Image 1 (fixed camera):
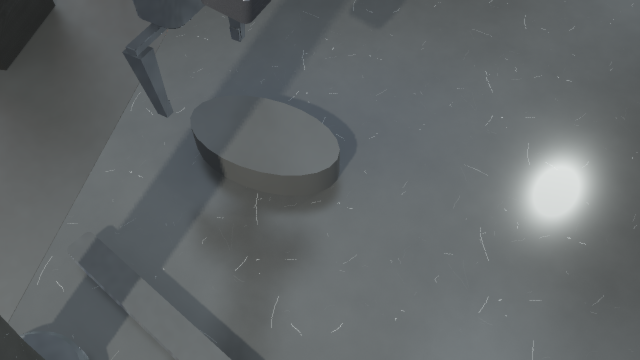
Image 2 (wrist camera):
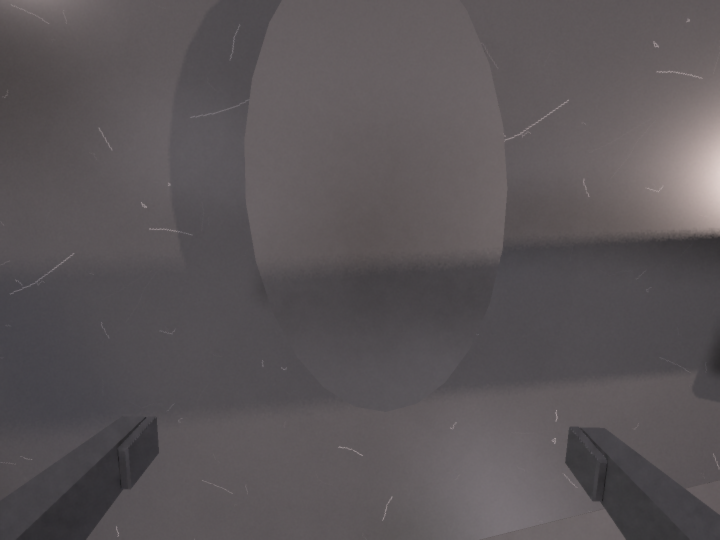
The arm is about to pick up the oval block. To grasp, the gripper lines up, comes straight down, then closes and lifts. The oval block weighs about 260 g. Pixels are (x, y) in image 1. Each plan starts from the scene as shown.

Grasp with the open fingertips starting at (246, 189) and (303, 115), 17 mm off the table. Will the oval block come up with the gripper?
Yes

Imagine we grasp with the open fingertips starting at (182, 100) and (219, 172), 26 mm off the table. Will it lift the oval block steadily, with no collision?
No.

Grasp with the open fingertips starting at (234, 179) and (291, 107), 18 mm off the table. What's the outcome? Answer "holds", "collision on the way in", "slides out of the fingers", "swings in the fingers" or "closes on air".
holds

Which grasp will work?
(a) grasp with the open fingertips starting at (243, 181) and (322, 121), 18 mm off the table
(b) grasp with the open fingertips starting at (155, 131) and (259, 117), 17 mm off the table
(a)

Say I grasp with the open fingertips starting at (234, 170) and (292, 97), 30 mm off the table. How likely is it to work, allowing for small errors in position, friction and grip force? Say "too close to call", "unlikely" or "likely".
too close to call

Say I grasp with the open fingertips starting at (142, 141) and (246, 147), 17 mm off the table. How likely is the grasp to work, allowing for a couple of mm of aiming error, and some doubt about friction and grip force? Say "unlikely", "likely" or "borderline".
unlikely

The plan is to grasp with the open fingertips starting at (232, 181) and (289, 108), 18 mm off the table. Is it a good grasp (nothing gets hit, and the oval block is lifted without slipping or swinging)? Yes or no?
Yes

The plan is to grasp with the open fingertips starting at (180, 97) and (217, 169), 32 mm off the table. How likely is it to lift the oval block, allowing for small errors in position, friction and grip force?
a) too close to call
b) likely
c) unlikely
c

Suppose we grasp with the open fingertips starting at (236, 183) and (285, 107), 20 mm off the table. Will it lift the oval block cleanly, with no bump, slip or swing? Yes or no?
Yes

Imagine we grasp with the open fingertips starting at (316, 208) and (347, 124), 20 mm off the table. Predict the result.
It slips out as the fingers close.

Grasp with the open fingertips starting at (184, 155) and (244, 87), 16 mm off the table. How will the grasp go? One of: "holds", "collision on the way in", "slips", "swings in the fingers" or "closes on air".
slips

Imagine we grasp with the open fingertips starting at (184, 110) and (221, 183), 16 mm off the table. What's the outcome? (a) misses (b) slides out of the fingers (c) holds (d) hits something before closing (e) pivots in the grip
b
